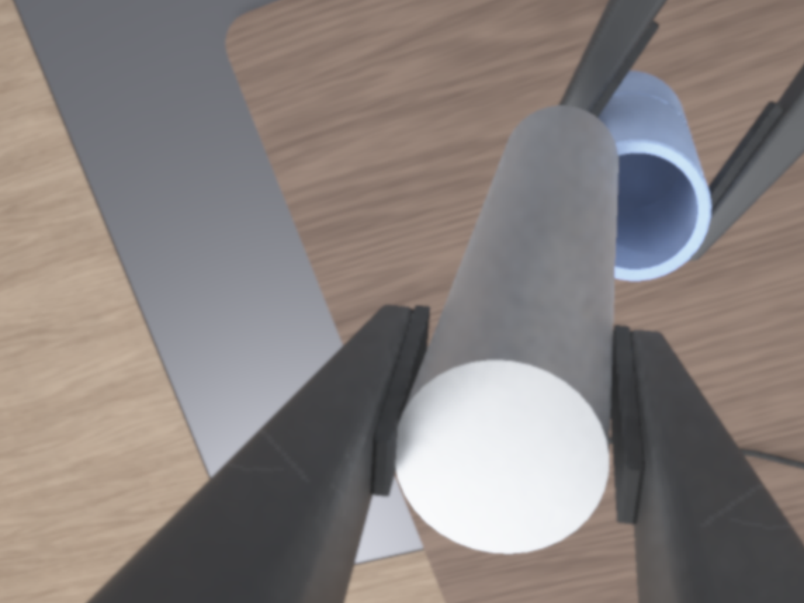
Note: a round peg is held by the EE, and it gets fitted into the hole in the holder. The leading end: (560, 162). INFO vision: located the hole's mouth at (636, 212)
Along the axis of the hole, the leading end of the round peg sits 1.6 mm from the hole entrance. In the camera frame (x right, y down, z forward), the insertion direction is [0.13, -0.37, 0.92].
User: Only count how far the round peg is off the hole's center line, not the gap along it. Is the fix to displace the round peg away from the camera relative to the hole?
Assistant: Yes

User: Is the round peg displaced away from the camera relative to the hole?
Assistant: No

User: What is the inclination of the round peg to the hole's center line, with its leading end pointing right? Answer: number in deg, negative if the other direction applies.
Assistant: +2

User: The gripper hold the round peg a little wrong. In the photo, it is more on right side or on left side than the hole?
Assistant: Left side

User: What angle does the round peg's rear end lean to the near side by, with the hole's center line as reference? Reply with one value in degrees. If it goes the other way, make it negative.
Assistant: +1

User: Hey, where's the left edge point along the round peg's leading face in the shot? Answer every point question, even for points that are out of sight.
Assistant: (504, 164)

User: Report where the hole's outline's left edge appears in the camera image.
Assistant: (574, 214)

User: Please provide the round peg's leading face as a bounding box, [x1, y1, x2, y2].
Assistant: [503, 105, 618, 217]

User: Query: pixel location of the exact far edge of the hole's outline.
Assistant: (636, 269)

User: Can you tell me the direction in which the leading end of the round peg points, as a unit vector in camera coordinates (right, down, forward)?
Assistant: [0.16, -0.36, 0.92]

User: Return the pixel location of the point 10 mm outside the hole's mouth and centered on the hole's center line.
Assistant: (638, 230)

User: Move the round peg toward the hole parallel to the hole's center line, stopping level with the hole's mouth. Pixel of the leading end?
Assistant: (561, 159)

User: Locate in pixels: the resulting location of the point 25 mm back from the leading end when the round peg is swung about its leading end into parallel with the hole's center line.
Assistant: (557, 205)
